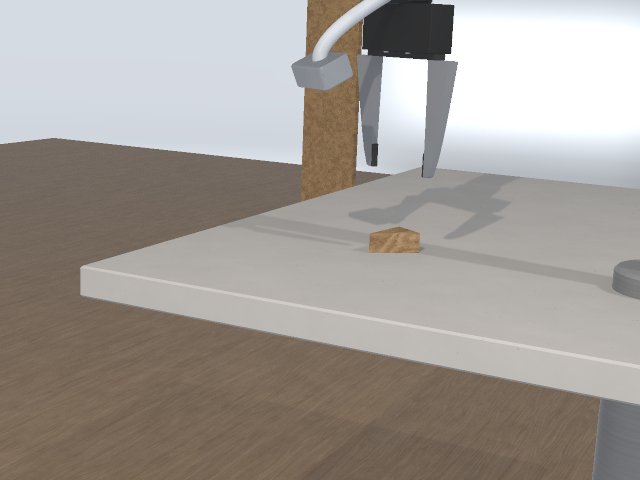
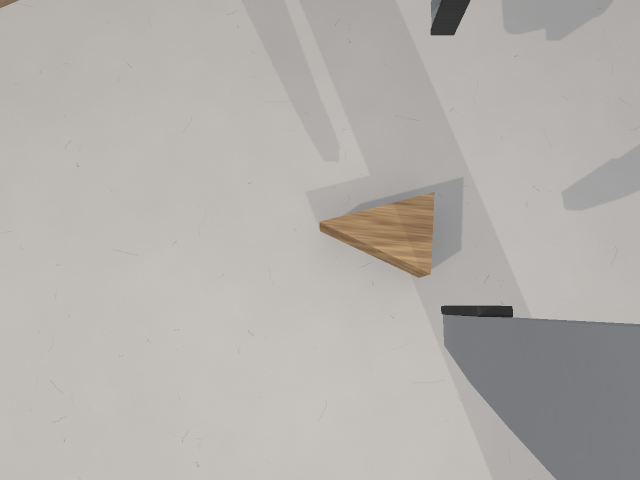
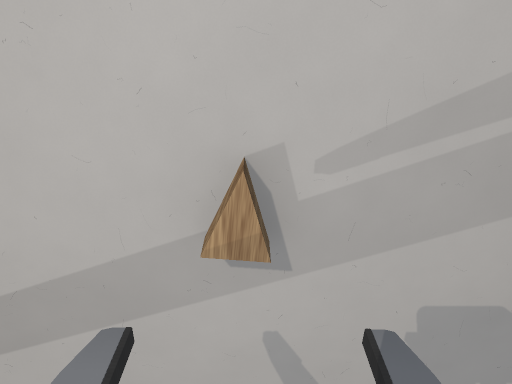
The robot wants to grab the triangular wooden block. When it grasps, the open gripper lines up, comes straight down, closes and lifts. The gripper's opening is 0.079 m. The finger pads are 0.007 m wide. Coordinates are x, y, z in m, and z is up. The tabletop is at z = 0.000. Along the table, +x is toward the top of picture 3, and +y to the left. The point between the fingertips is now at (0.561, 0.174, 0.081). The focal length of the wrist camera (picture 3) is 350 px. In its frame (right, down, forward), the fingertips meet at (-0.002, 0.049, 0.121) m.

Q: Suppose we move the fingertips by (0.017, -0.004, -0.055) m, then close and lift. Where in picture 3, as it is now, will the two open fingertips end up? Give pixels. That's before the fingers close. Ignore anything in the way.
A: (173, 212) and (341, 214)

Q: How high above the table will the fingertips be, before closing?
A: 0.026 m

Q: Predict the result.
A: A finger catches its edge, and pushes it aside.
